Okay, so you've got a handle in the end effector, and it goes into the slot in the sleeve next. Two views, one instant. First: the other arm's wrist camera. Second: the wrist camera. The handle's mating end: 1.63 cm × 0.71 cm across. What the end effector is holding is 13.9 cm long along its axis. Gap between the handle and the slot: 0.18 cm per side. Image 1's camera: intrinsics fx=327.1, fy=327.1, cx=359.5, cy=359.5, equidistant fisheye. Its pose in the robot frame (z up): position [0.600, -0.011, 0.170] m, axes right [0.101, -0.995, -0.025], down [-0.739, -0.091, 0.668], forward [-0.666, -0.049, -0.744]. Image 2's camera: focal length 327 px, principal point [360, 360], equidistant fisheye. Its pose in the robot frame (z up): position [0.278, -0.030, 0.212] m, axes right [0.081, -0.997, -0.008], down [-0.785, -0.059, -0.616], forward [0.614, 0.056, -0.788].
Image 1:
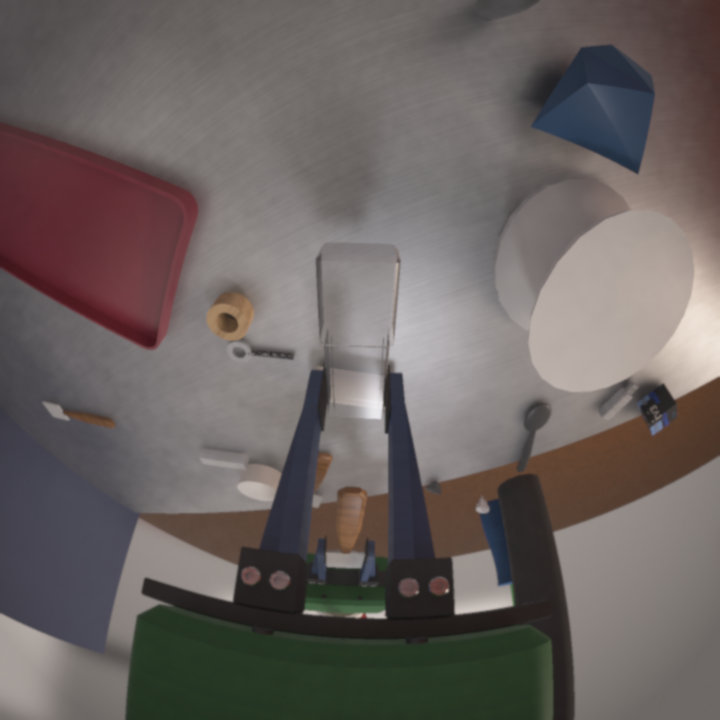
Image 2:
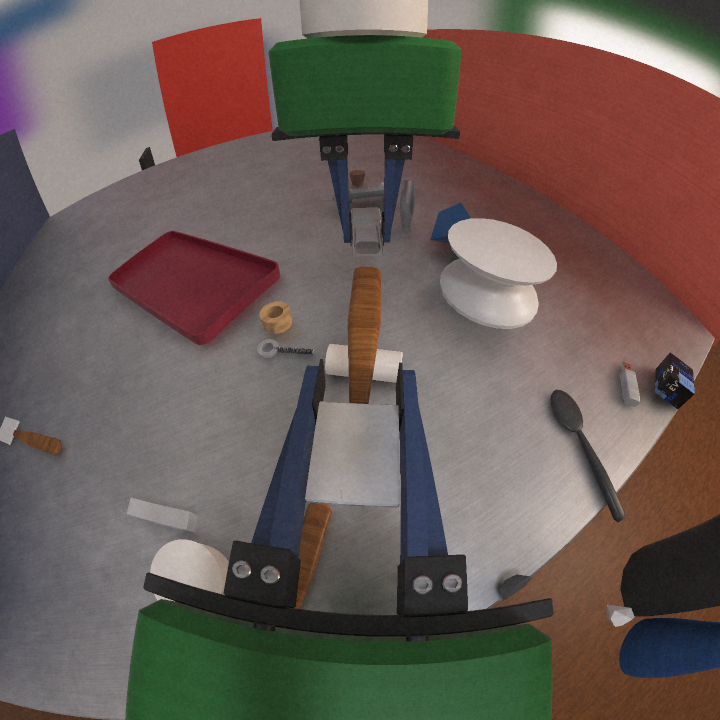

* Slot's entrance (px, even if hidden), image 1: [356, 406]
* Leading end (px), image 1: [352, 489]
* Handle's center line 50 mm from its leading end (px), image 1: [348, 527]
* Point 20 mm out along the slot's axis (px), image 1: [355, 435]
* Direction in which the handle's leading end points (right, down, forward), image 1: [0.07, -0.80, -0.59]
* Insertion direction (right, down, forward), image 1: [0.02, -0.81, -0.59]
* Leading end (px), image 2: [367, 269]
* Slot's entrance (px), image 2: [367, 247]
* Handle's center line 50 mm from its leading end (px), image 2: [364, 321]
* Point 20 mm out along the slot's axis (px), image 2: [368, 260]
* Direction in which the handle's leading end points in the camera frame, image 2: [0.05, -0.72, 0.69]
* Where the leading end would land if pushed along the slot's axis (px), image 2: [366, 234]
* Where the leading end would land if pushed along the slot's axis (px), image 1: [352, 424]
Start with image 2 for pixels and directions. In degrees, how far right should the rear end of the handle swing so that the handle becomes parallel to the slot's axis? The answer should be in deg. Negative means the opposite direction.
+3
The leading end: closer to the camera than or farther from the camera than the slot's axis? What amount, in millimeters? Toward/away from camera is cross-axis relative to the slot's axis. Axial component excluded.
Closer, 11.3 mm
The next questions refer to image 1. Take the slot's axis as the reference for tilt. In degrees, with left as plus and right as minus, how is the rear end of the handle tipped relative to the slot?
+3°
